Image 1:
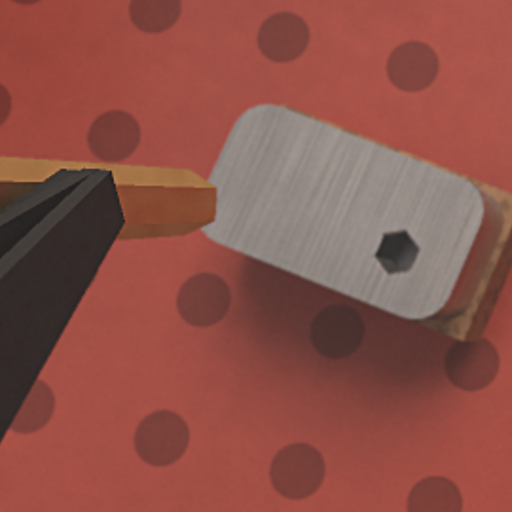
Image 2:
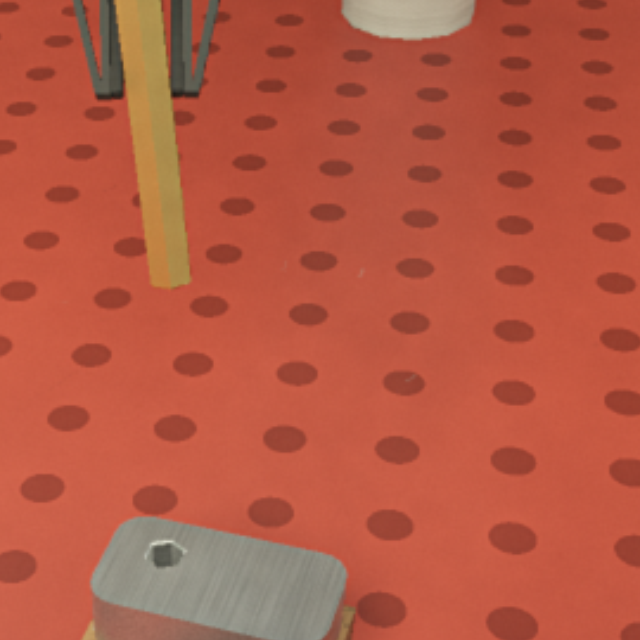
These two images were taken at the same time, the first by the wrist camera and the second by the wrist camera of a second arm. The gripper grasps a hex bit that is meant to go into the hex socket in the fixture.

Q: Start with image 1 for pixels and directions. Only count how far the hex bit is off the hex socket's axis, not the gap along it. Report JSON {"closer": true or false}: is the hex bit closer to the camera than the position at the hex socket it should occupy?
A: {"closer": false}
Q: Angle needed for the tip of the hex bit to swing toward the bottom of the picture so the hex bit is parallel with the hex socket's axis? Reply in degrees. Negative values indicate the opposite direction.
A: +7
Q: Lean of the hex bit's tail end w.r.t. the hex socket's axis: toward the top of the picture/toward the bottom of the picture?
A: Down
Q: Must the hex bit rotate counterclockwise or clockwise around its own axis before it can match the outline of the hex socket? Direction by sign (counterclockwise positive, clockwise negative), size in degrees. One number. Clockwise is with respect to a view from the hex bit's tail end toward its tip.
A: -18
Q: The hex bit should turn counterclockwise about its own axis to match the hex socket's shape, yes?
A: No
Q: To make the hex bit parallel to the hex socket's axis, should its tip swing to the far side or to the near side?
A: Near side
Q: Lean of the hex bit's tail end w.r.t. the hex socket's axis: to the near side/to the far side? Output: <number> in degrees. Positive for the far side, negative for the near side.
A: -7
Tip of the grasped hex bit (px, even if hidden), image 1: x=188, y=202
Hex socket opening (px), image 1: x=395, y=252
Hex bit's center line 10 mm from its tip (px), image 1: x=152, y=202
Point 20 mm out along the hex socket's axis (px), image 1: x=359, y=242
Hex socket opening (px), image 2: x=165, y=553
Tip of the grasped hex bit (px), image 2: x=171, y=281
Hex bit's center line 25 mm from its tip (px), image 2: x=157, y=158
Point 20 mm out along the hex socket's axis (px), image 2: x=163, y=490
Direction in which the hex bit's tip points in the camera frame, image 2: [0.13, 0.78, 0.61]
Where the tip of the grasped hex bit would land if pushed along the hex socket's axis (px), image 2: x=174, y=552
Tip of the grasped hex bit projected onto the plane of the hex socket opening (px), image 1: x=384, y=253
